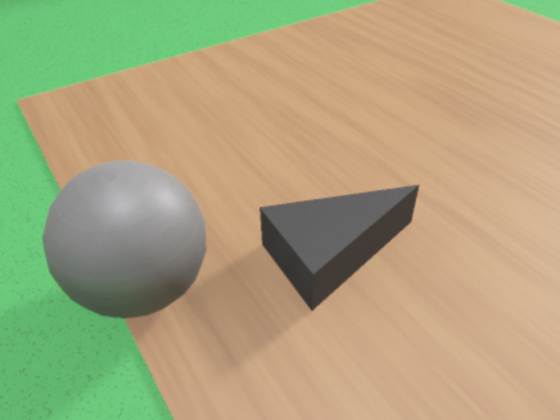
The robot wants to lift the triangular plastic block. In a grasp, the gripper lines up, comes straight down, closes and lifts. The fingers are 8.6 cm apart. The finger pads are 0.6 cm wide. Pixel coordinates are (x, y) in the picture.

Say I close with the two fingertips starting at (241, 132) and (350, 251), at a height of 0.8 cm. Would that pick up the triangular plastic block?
No.
